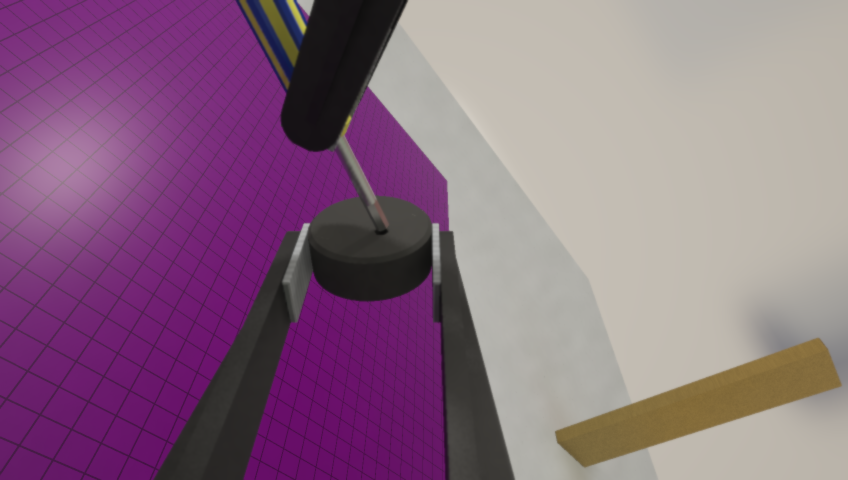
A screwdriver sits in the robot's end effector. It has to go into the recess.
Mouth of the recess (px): x=381, y=231
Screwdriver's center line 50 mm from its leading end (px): x=307, y=80
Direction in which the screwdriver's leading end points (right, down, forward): [0.36, 0.77, 0.52]
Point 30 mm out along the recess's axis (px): x=376, y=143
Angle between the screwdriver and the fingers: 48 degrees
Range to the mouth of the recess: 16.3 cm
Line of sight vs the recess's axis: 57 degrees

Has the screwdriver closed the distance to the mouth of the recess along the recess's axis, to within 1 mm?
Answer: Yes
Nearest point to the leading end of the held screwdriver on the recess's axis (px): x=381, y=229
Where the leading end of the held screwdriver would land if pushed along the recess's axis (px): x=383, y=230

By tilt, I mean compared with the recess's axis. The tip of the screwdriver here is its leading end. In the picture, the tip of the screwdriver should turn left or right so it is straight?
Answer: left

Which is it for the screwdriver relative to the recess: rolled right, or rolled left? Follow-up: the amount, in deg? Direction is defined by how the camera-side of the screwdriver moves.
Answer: Hard to tell from this view: somewhere between 2 degrees left and 29 degrees right. I'd look again from closer, or from another side.

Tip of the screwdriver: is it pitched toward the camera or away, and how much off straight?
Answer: Toward, 3°

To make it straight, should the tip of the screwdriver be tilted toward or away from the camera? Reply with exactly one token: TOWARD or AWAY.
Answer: AWAY
